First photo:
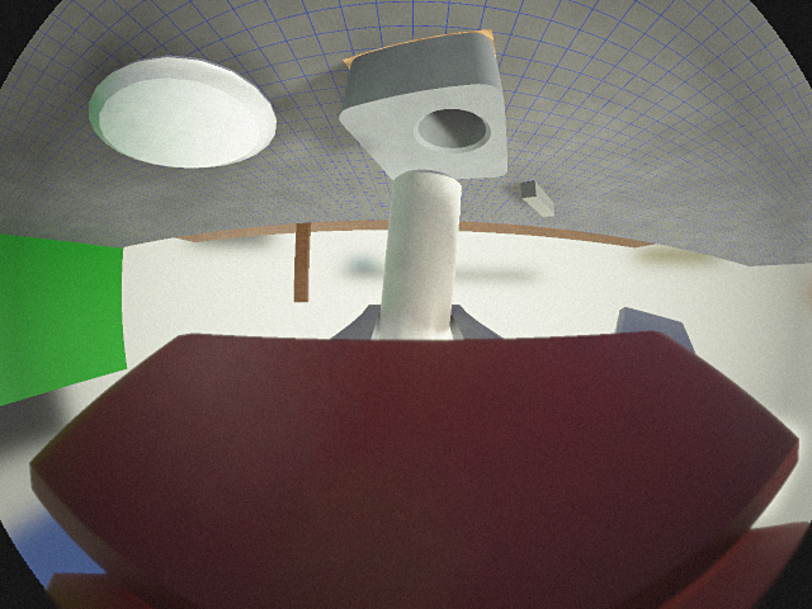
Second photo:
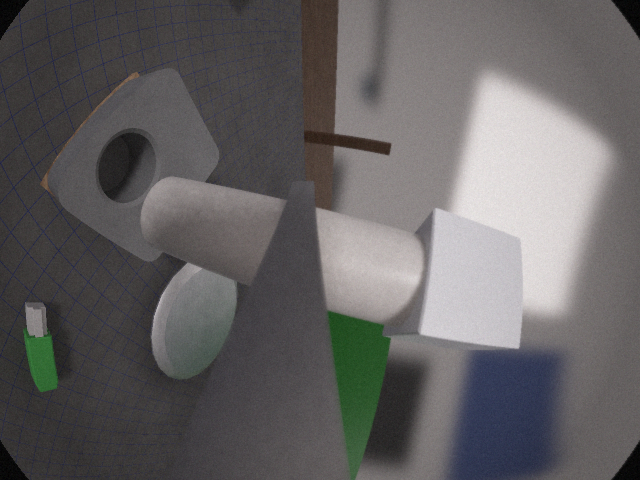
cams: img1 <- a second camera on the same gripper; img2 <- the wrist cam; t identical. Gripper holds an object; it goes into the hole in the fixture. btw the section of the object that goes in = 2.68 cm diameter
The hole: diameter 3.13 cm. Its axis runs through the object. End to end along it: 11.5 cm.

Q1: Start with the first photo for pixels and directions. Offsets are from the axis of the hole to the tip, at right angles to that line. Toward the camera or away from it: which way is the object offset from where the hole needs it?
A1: Toward
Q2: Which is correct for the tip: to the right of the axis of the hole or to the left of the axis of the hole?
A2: left
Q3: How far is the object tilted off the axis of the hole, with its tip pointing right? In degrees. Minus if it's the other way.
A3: 4
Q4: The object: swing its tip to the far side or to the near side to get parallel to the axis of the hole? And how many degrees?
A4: far side, 6 degrees
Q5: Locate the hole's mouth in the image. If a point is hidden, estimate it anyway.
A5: (452, 133)
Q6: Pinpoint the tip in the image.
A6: (427, 180)
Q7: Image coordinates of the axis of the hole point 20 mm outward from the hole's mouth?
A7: (453, 169)
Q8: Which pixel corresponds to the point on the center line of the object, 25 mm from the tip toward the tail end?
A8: (422, 241)
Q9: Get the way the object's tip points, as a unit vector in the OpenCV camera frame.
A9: [0.09, -0.99, -0.07]
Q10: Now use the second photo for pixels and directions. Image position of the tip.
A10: (164, 212)
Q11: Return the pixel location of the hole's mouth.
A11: (130, 168)
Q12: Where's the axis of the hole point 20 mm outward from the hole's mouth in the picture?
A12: (152, 174)
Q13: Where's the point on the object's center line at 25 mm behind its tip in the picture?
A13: (217, 228)
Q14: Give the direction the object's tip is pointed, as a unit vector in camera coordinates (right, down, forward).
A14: [-0.96, -0.26, 0.11]
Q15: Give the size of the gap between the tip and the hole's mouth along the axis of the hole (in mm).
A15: 29.8 mm
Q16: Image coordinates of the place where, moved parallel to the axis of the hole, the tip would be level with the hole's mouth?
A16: (129, 197)
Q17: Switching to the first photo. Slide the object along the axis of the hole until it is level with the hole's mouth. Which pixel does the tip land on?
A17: (428, 123)
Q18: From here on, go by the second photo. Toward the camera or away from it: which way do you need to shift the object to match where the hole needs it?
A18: Toward
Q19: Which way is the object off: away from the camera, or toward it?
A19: away
